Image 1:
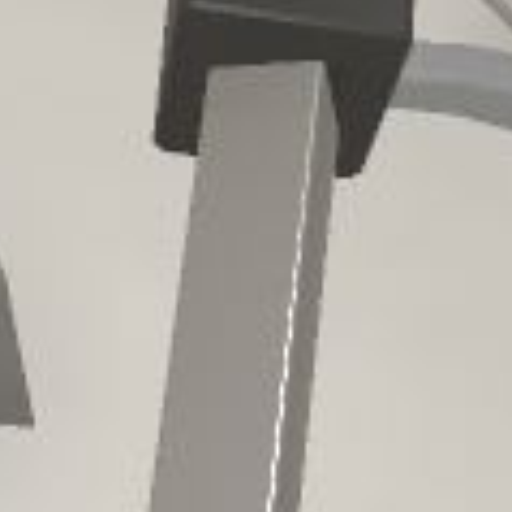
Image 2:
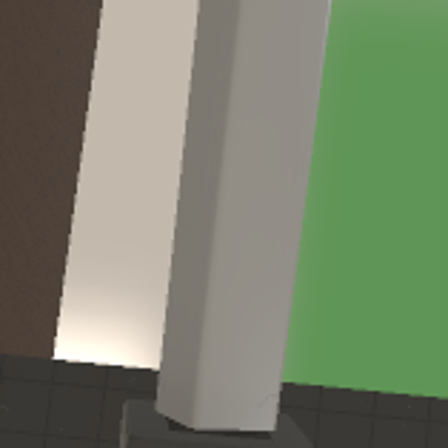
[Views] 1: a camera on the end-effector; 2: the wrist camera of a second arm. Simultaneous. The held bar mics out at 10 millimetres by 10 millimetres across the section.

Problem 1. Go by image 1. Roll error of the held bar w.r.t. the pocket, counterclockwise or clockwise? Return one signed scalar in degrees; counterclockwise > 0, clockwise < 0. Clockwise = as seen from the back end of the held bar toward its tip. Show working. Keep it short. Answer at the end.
Across its tip, its midline runs from (218, 108) to (332, 100)
Matched to the pocket, that would run from (218, 94) to (331, 114)
So it's rolled about 21° counterclockwise
Answer: 21
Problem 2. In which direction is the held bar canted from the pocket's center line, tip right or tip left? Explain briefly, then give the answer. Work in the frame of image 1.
Tip at (274, 104)
30 mm back along its center line: (237, 412)
If it were straight, that would be at (251, 414)
The difference has a component of 13.7 px left
At about 12.4 px/mm, that's 13.7 / 12.4 = 1.1 mm
Its back end leans asin(1.1 / 30) = 2° that way, so its tip points right
Answer: right
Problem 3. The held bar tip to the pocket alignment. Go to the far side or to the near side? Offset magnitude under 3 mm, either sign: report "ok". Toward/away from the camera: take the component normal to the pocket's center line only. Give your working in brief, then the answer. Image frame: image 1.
Image 1: tip at (274, 104), pocket at (275, 98)
Image 2: tip at (214, 420), pocket at (216, 424)
Let g be the gap along the axis, d the offset away from image 1's camera, and s the offset to the right in image 1
s ≈ 0.0 mm
In image 1 it looks 0.5 mm out along the axis: 0.78 g + 0.62 d = 0.5
In image 2 it looks -0.3 mm across the axis (right is positive): -0.96 d + 0.27 s = -0.3
Solving: g = 0.4 mm, d = 0.3 mm
Answer: ok
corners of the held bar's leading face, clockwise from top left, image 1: (206, 68), (323, 59), (339, 138), (229, 145)
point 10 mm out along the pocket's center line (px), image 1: (268, 197)
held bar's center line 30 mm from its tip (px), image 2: (248, 128)
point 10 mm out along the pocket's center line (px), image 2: (227, 331)
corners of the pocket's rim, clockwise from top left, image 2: (163, 409), (258, 417), (273, 440), (169, 430)
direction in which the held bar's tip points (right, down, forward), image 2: [-0.11, 0.97, 0.22]
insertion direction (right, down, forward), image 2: [-0.11, 0.96, 0.25]
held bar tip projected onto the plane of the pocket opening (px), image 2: (213, 423)
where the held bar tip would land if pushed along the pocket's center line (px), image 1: (274, 100)
